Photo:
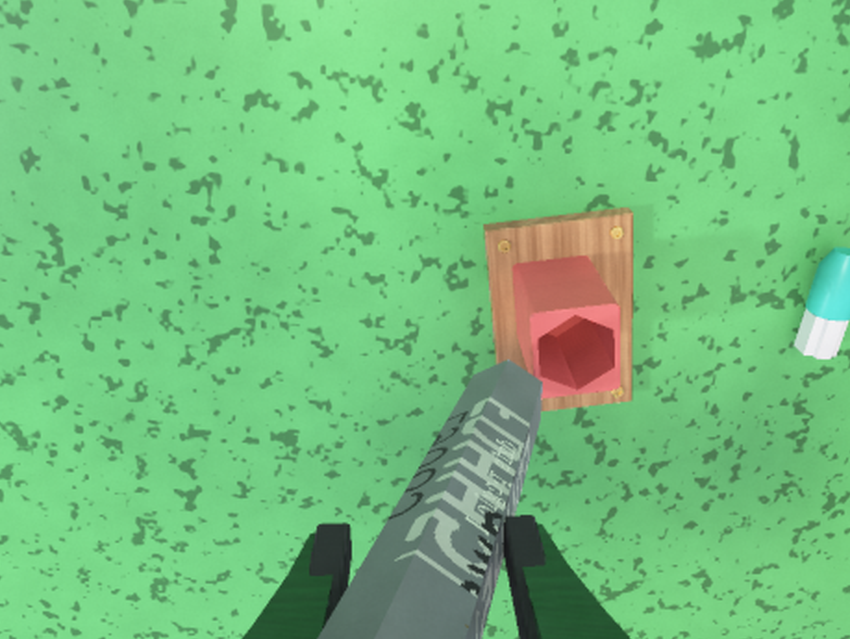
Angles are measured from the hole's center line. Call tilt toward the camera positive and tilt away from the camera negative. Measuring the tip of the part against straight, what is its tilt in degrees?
-17°
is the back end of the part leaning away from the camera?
no
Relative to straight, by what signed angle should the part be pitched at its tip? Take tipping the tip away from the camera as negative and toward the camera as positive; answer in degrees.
+17°
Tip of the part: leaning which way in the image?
Right
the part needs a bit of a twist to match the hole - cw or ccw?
ccw
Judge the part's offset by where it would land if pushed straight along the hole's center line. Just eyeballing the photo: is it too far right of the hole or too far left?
It's too far left.
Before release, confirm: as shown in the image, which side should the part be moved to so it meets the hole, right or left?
Right
